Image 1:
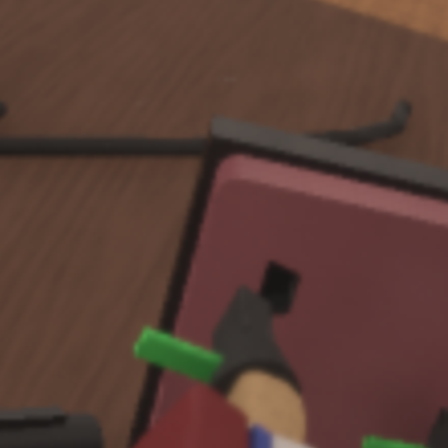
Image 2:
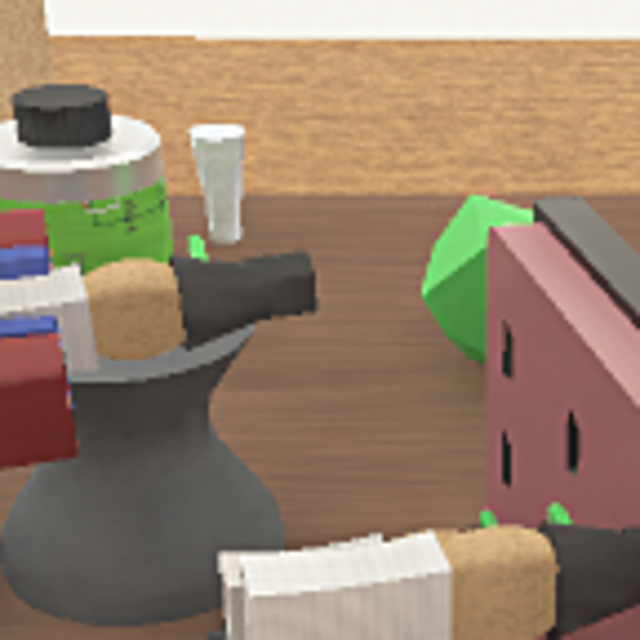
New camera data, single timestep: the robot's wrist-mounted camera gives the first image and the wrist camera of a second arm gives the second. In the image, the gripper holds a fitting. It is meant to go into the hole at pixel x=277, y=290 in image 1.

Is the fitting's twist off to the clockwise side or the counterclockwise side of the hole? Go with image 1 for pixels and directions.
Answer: clockwise
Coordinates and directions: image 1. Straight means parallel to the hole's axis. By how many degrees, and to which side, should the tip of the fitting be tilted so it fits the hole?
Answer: 3° to the right
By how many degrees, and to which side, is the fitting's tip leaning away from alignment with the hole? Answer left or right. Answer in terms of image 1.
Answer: 3 degrees, left
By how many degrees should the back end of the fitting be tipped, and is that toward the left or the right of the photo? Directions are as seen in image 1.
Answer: 3°, toward the left.
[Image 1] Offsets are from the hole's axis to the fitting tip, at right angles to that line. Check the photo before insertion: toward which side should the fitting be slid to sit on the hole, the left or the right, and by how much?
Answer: The right, 4 mm
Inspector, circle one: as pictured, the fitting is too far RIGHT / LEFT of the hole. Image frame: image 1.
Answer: Left
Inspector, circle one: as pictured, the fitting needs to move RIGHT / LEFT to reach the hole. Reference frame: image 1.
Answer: Right
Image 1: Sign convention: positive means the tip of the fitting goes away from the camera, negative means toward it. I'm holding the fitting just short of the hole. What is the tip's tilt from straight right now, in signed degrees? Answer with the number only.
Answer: -3
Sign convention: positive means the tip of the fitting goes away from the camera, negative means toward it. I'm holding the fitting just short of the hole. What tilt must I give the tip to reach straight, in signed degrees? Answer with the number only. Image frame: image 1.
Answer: 3
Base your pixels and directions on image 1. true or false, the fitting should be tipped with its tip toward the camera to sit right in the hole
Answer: false
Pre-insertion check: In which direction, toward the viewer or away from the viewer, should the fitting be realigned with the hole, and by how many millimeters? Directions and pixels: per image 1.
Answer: Away from the viewer, 10 mm
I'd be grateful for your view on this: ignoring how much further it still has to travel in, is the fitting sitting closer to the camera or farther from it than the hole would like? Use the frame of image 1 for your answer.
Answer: closer
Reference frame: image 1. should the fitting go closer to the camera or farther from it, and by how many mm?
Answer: farther from the camera, 10 mm
